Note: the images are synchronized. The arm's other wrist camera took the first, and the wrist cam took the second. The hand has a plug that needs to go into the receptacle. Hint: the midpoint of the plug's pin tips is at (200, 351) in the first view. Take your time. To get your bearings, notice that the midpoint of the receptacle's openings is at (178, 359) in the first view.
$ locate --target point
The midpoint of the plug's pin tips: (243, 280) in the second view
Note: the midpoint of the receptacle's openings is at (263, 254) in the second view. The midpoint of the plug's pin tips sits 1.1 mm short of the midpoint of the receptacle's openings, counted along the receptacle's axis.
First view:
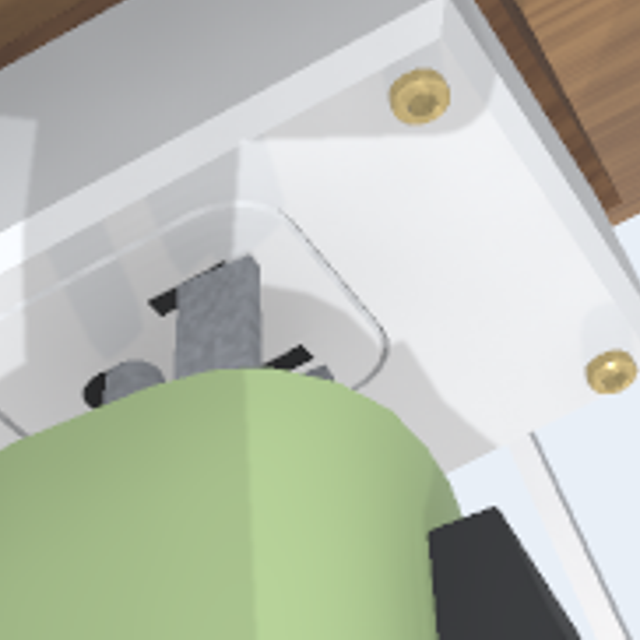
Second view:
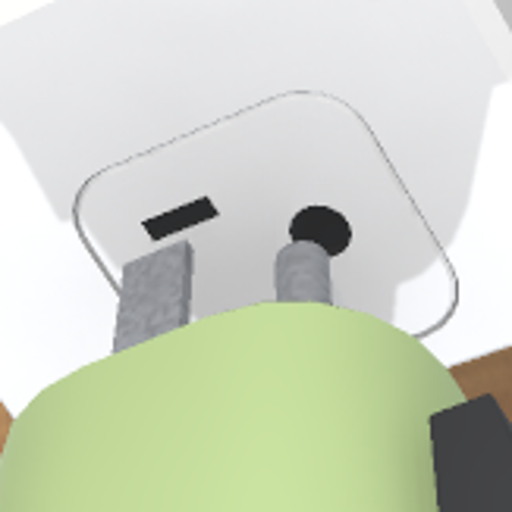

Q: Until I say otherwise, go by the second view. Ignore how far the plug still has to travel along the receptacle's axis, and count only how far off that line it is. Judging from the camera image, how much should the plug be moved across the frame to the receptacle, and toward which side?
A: 1.2 mm toward the right
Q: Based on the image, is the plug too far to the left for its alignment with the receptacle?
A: Yes
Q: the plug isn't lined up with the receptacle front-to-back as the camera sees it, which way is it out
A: back, away from the camera
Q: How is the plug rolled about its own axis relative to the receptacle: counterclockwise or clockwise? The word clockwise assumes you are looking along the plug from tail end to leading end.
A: Clockwise
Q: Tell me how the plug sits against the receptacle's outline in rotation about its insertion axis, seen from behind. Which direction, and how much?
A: Clockwise, 2 degrees
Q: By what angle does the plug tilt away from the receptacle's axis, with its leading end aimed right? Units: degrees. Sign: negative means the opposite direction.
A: -9
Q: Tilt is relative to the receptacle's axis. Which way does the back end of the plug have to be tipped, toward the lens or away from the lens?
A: Toward the lens
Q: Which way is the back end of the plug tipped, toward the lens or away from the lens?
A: Away from the lens
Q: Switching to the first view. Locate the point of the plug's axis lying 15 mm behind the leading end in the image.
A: (194, 520)
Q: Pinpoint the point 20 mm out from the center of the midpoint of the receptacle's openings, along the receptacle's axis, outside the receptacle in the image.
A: (211, 611)
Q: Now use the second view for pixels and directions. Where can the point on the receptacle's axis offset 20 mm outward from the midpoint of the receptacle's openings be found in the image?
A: (225, 436)
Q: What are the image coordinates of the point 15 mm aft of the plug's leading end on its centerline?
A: (241, 432)
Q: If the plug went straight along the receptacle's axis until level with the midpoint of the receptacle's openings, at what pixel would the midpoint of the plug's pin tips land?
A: (245, 271)
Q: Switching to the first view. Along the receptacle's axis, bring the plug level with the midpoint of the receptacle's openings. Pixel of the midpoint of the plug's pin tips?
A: (198, 339)
